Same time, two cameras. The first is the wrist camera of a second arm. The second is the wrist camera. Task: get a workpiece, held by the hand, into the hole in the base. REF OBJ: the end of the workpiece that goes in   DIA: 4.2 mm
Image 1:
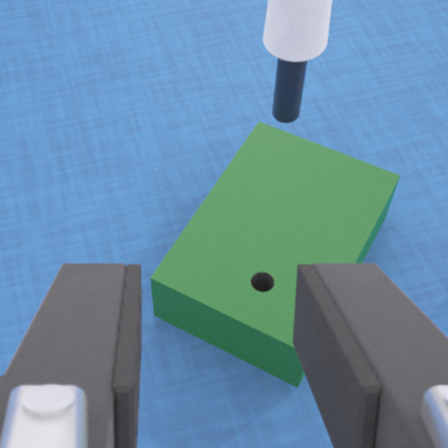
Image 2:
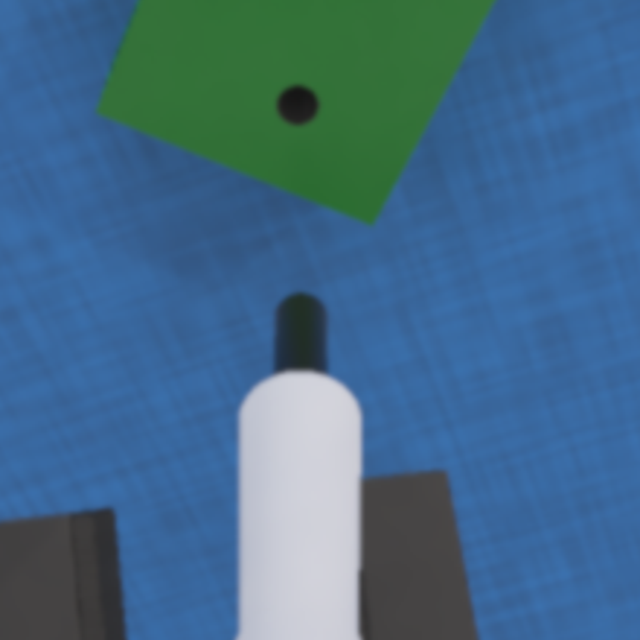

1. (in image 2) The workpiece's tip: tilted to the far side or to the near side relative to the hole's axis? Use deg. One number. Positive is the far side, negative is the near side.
-1
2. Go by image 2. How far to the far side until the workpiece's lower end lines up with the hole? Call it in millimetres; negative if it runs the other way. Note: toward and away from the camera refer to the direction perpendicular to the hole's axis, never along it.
+1.3
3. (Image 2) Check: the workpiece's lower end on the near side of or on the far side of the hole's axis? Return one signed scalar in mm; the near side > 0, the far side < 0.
+1.3
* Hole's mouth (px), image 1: (262, 281)
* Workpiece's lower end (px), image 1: (285, 113)
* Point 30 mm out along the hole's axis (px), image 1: (275, 190)
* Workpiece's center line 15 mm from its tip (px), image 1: (295, 37)
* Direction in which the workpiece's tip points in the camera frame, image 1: [0.05, 0.56, 0.82]
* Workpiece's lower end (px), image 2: (301, 313)
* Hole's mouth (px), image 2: (297, 105)
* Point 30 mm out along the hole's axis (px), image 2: (298, 228)
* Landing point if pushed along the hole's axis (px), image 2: (298, 94)
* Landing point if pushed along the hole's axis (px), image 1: (263, 276)
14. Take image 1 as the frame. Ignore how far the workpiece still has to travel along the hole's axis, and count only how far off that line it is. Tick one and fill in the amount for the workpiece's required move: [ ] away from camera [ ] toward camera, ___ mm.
Toward camera, 1.3 mm
